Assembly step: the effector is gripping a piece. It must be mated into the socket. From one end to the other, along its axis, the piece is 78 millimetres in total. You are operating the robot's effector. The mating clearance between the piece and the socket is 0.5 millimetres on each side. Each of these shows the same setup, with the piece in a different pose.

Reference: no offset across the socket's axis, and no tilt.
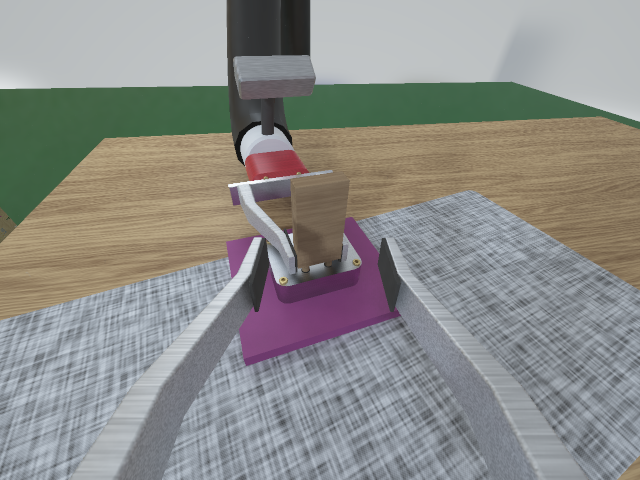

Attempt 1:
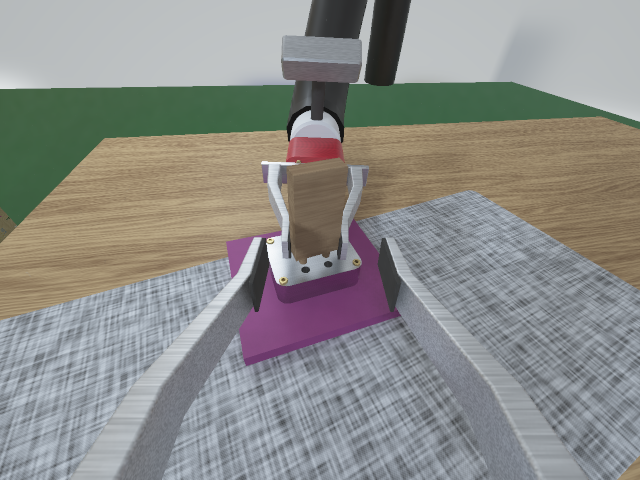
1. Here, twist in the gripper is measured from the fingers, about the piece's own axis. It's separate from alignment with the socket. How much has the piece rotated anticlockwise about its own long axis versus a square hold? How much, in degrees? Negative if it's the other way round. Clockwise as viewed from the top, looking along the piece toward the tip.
23
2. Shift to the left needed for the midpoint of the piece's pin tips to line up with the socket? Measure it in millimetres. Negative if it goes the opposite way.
-2
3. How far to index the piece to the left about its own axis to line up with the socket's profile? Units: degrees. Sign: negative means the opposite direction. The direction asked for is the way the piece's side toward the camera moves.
4

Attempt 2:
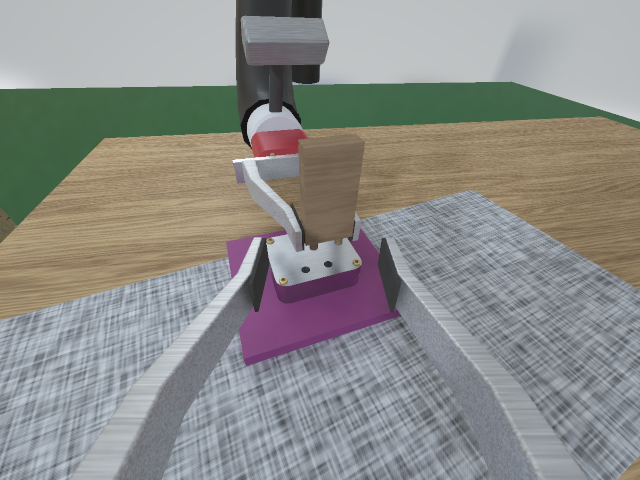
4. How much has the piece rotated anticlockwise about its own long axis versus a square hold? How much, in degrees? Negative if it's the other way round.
0
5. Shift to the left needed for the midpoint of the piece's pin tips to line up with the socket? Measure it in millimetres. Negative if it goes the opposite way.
6
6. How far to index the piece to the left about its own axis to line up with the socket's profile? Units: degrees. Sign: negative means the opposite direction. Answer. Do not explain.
-2

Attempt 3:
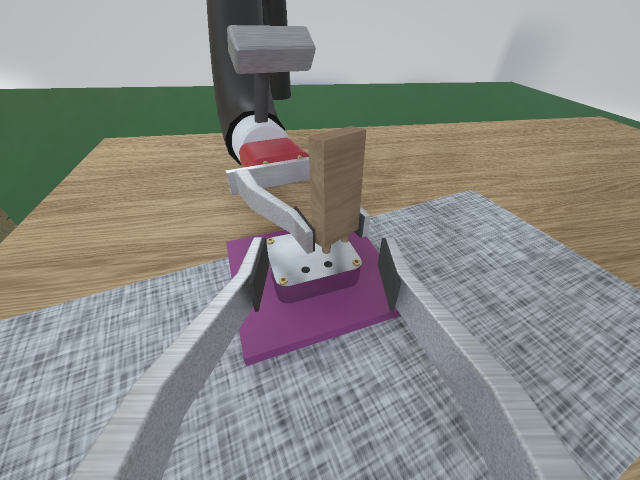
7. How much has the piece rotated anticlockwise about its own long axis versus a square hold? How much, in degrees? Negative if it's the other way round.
18
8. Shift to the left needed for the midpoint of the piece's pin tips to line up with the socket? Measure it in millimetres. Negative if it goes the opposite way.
13
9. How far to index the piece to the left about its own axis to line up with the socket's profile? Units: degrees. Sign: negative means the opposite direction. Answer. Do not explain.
23

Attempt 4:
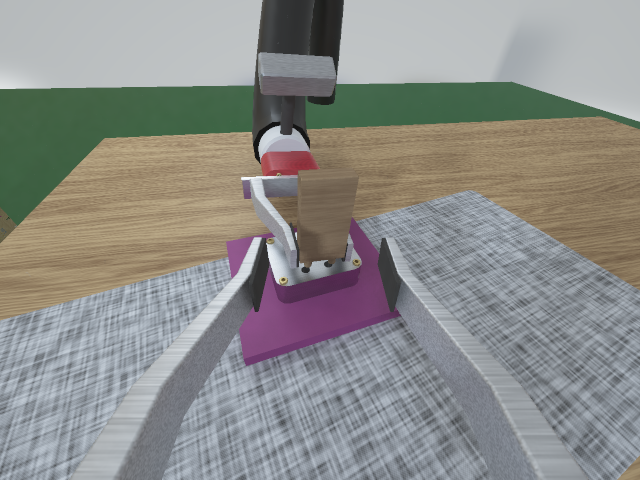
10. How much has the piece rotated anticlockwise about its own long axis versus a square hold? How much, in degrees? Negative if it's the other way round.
0
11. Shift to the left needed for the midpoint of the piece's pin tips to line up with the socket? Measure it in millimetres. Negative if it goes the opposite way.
2
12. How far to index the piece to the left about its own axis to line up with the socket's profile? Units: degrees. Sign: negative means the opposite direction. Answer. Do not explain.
-6

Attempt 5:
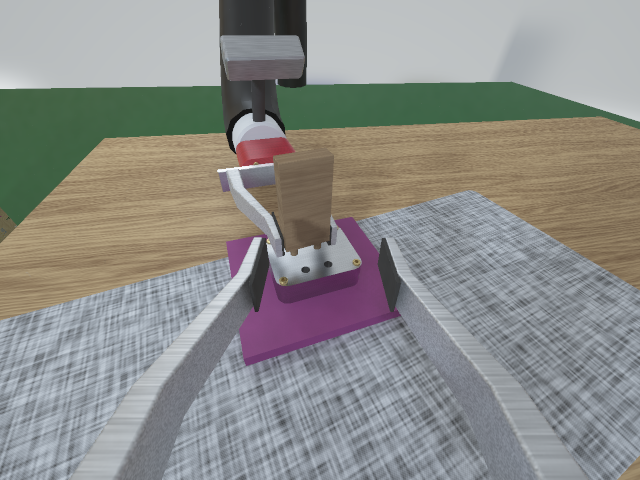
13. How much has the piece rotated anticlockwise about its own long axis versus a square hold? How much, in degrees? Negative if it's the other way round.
3
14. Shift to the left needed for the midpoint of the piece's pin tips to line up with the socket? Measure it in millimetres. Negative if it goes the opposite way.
-9
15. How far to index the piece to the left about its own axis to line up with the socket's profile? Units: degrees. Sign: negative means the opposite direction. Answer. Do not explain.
3

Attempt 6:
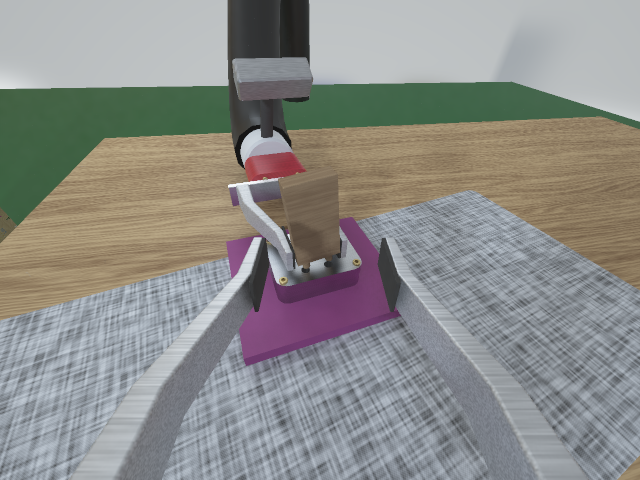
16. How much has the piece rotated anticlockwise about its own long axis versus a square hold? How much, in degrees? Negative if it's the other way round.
1
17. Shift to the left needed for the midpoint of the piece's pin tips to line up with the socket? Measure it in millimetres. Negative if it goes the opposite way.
1
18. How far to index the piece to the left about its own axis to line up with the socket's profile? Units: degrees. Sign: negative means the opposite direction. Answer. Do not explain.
1
